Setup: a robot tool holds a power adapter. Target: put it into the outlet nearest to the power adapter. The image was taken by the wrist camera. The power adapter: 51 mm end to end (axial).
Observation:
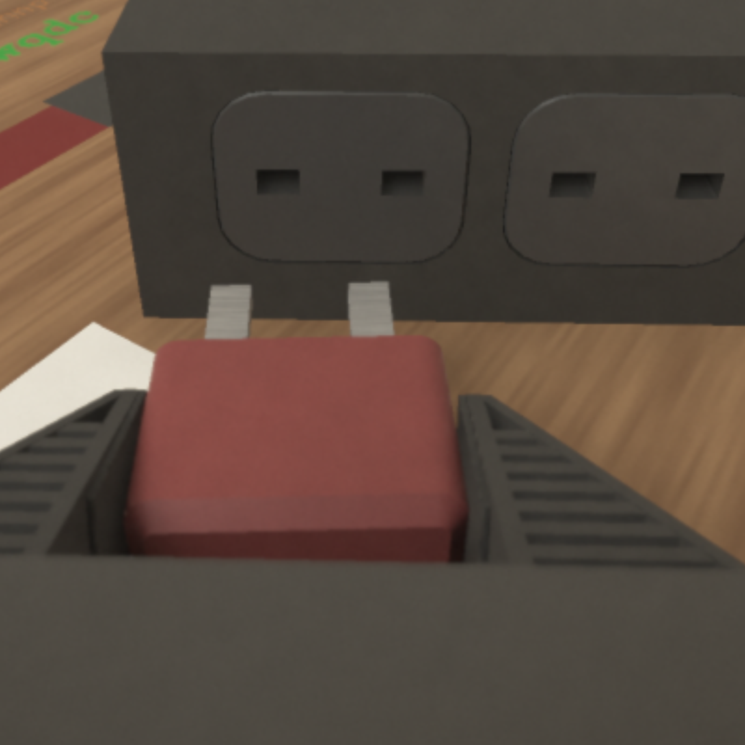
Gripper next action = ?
Swing the power adapter's rear end 3 degrees left, pivoting on its tip. Move the power adapter 6 mm right and 7 mm towards the camera. Then guide it straight in.
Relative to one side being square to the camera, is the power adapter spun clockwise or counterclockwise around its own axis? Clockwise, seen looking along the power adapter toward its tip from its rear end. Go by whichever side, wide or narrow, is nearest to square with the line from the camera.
counterclockwise
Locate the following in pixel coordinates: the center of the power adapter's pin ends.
[300, 291]
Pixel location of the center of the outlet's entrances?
[340, 182]
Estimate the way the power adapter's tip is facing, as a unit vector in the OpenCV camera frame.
[-0.02, -0.58, 0.82]
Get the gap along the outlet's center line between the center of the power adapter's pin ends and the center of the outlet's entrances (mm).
22
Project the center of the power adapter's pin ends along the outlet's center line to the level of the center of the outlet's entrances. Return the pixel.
[307, 214]
